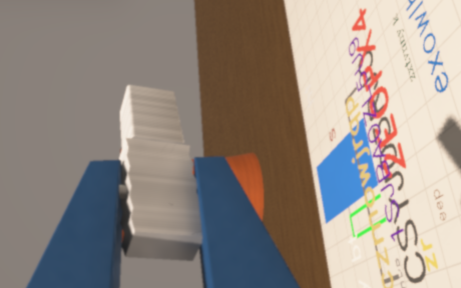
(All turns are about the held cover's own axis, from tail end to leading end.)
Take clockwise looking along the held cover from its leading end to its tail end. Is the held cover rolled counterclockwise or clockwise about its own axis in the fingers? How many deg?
counterclockwise, 15.8°
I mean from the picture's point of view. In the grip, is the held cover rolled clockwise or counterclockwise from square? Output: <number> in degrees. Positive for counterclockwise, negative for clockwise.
-15.8
